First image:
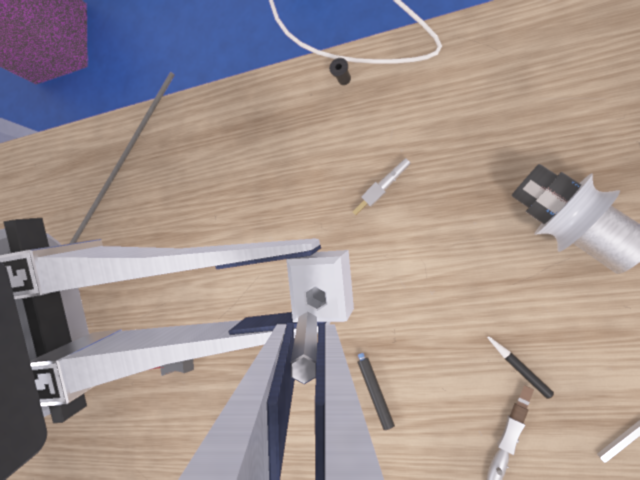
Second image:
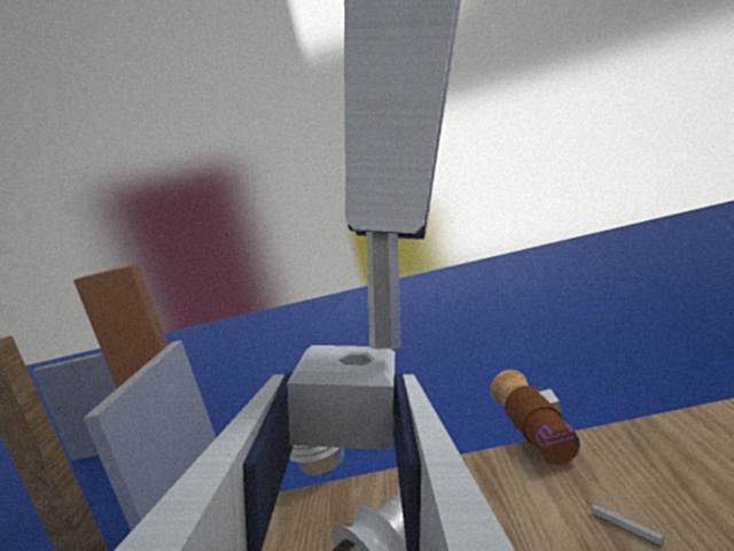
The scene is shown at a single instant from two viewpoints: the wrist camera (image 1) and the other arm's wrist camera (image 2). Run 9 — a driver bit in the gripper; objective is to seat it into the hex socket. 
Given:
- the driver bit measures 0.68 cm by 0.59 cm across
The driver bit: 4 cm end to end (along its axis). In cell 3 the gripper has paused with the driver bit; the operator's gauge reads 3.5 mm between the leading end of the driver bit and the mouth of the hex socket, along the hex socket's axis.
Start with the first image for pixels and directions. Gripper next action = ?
Tilt the driver bit's rear end 15° left and 4° down in the image, pivoting on its tip. Turn it 5° counterclockwise, as seen from its rear end. Move the driver bit 1.7 mm right and 6.9 mm up in the image. Then push it straight in.

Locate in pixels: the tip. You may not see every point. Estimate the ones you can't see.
(307, 321)

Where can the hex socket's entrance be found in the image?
(315, 298)

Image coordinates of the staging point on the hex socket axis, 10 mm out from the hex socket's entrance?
(306, 307)

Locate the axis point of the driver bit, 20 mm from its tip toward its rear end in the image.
(306, 341)

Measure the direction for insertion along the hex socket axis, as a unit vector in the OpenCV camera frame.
[0.25, -0.12, 0.96]

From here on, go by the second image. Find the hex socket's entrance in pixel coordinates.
(355, 358)

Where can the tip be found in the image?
(385, 348)

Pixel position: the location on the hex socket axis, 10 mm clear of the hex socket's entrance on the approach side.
(355, 314)

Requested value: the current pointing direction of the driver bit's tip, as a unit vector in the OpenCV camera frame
[0.03, 1.00, -0.07]

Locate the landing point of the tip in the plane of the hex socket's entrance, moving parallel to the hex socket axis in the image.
(385, 363)

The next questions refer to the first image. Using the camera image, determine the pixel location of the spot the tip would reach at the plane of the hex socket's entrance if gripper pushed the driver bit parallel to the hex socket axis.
(310, 318)
